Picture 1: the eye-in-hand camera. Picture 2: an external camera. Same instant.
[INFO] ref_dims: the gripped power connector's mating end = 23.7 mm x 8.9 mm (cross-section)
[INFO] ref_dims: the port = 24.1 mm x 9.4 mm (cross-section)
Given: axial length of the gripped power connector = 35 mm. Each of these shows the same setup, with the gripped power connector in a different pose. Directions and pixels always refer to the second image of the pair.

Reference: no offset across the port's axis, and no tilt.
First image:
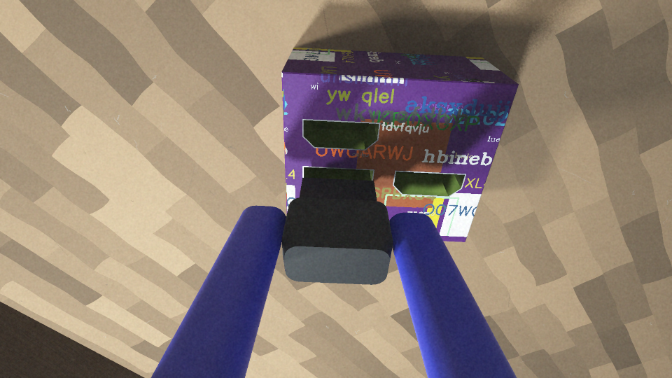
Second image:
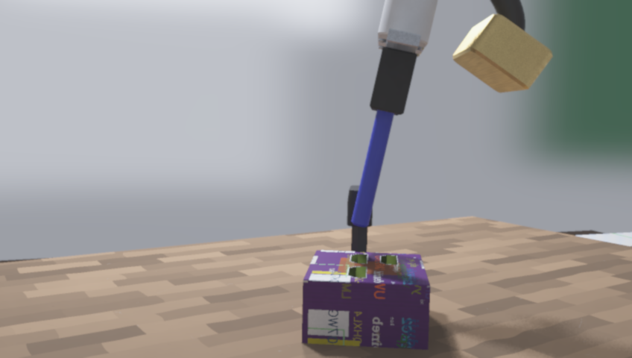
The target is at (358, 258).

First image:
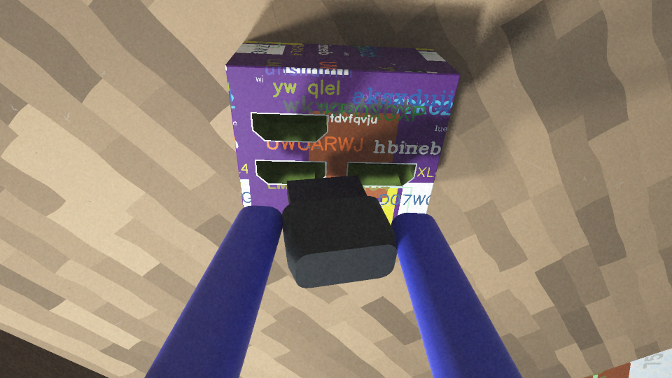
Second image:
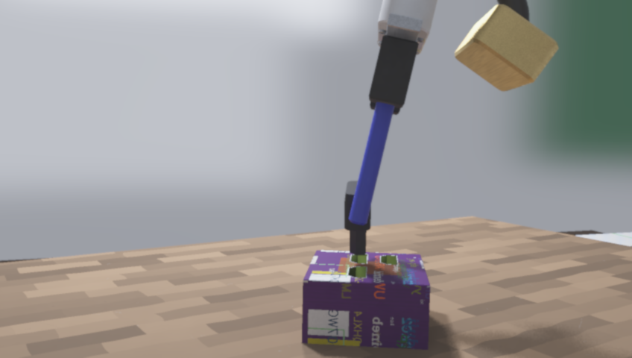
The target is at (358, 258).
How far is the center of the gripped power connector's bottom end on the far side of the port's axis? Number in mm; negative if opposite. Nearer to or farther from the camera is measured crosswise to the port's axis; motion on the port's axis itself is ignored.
-10.8
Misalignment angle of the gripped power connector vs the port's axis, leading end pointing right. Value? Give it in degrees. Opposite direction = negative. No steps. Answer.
2
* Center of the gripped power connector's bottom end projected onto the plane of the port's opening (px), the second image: (357, 262)
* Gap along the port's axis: 8.8 mm

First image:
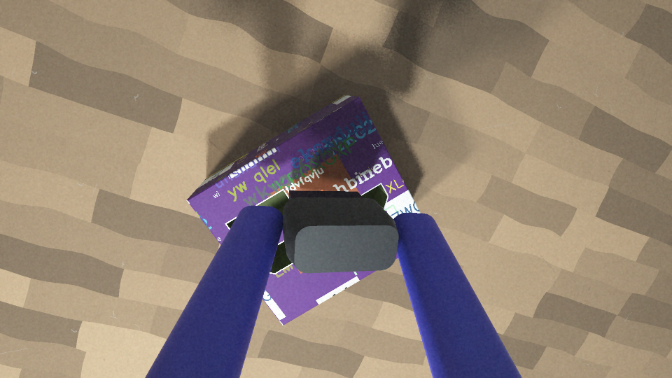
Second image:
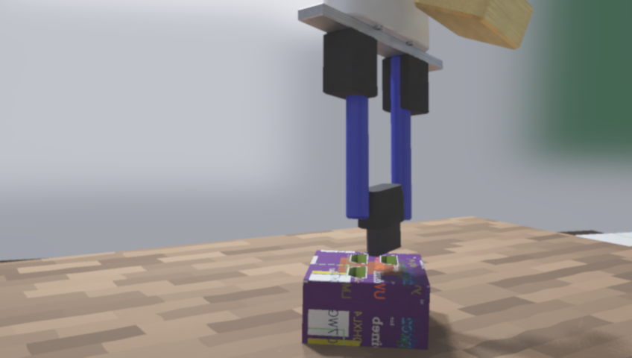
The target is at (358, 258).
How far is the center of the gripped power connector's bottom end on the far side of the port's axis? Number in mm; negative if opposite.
-22.6
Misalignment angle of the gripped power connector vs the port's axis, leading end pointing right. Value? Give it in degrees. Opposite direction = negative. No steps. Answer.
3
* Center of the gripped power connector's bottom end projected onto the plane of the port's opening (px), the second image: (381, 268)
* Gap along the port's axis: 9.7 mm
